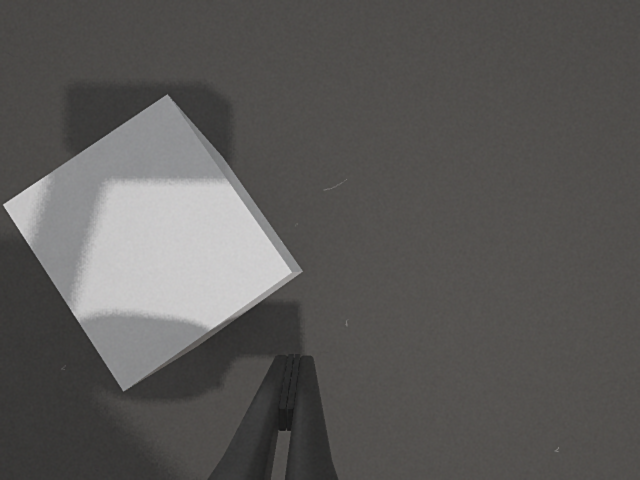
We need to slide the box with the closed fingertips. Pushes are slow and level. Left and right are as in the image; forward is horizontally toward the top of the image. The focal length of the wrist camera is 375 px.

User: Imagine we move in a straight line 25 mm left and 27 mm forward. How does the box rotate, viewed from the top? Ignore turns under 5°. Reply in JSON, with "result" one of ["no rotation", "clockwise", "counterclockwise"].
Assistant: {"result": "no rotation"}
